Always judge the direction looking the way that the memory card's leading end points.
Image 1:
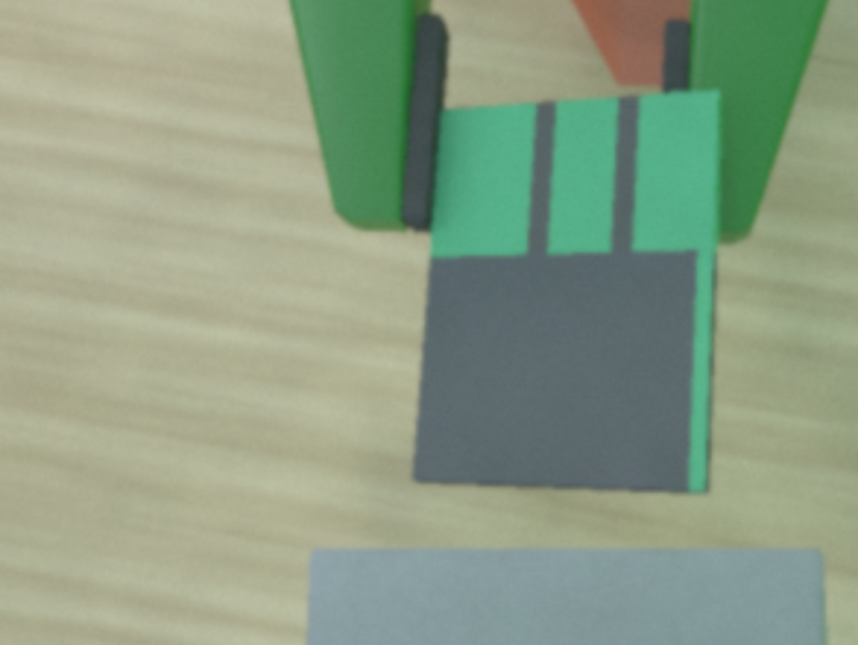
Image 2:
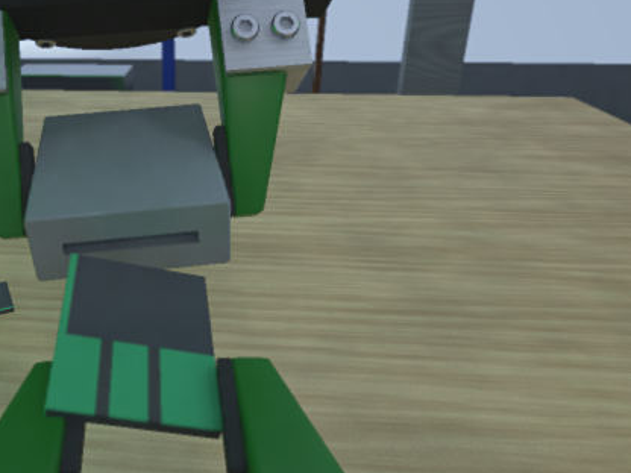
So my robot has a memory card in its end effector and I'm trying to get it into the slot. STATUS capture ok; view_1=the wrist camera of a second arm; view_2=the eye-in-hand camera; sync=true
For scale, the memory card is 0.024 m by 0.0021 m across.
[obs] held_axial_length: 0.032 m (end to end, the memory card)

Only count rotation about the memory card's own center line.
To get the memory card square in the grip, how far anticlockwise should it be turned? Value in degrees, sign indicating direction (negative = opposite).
14
